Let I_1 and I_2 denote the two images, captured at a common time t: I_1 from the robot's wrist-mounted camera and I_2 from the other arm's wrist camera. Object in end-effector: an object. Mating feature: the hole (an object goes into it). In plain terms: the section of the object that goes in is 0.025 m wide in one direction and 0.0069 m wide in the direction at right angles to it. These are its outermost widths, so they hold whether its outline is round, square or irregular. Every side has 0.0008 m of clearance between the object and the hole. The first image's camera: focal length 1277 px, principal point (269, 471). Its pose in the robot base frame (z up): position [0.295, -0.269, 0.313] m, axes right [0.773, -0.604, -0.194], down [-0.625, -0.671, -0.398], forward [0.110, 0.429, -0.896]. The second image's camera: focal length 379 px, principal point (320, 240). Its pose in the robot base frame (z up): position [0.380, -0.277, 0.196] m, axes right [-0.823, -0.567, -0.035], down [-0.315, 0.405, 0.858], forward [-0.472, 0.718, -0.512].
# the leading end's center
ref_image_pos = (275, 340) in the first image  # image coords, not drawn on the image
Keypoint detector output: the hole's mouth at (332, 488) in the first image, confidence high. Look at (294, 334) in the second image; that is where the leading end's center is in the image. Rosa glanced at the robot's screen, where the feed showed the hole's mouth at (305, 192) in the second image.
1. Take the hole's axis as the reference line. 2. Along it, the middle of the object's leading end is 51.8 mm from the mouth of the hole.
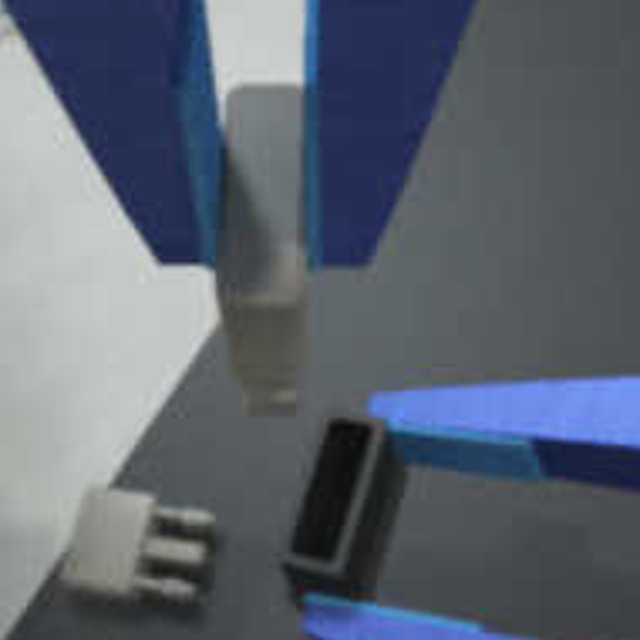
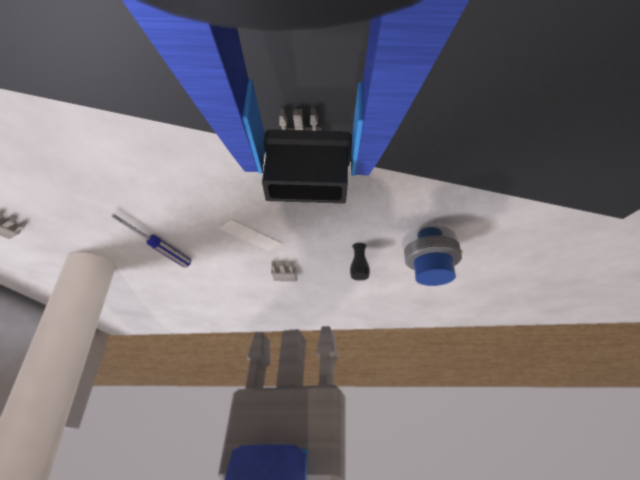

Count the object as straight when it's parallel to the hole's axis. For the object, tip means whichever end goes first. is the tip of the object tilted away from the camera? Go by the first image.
yes
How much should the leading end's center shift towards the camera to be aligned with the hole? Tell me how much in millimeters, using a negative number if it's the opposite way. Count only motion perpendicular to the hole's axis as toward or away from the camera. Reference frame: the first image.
0.0
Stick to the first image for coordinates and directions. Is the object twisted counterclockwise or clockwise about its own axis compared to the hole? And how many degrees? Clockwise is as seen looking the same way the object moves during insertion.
15 deg counterclockwise
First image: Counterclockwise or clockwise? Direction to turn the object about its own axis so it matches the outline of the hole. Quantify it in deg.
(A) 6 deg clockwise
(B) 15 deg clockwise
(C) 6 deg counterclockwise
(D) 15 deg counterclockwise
B
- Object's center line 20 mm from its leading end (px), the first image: (269, 264)
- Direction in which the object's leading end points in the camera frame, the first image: [0.04, 0.37, 0.93]
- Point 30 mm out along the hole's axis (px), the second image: (299, 267)
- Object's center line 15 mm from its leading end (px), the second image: (289, 386)
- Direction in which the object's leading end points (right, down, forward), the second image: [0.05, -0.77, 0.64]
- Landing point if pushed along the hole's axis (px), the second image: (305, 192)
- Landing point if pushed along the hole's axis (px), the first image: (332, 488)
